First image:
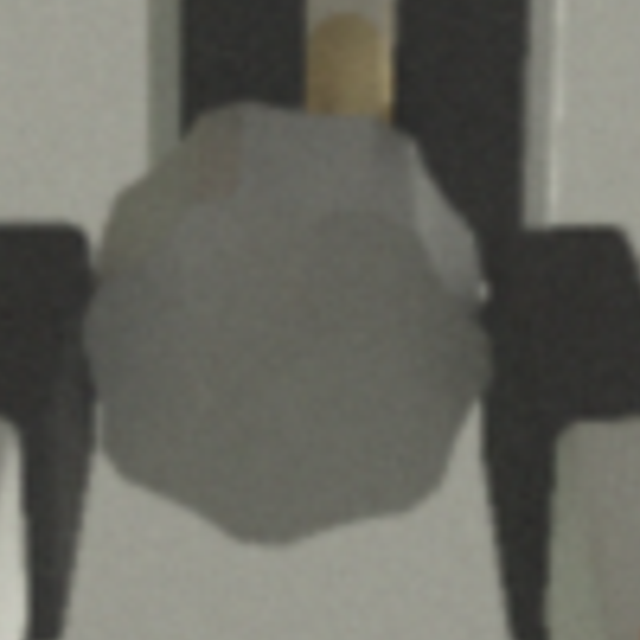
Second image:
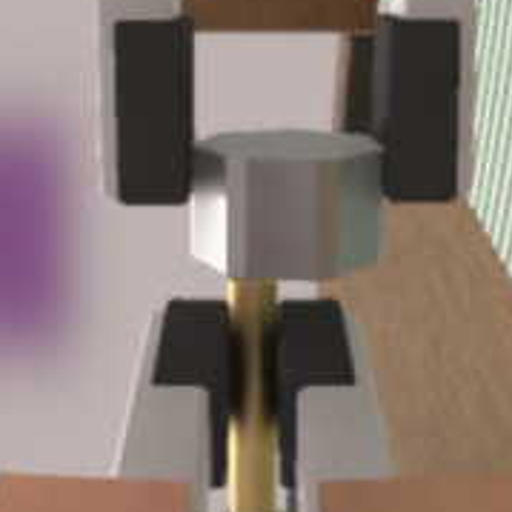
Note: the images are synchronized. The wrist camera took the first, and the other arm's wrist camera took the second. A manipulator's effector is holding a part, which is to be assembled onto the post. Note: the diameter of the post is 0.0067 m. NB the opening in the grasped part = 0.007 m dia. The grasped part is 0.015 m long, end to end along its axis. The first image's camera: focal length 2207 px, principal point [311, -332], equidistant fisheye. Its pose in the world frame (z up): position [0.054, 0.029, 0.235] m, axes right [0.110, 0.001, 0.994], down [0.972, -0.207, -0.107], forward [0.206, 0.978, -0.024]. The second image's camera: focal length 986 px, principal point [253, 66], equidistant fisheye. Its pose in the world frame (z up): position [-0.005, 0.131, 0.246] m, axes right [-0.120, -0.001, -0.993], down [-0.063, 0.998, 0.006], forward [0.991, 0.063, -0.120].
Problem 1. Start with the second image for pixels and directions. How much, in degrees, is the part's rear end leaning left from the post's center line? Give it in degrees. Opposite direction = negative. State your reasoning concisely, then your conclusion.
Leading end at [287, 254]
10 mm back along its center line: [288, 182]
If it were straight, that would be at [287, 183]
The difference has a component of 0.4 px right
At about 7.46 px/mm, that's 0.4 / 7.46 = 0.1 mm
Its rear end leans asin(0.1 / 10) = 1° that way, so its leading end points left
Answer: -1
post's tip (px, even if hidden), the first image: [353, 241]
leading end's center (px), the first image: [287, 269]
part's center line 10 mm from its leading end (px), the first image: [285, 336]
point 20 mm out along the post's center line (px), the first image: [359, 377]
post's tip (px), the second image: [253, 278]
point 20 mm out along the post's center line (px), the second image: [253, 134]
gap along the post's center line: 3.2 mm
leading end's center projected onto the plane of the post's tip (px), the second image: [287, 277]
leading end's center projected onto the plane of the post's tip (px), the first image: [287, 249]
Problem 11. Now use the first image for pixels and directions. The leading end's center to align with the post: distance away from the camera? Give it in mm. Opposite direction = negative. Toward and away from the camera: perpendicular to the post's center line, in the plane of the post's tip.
-0.6
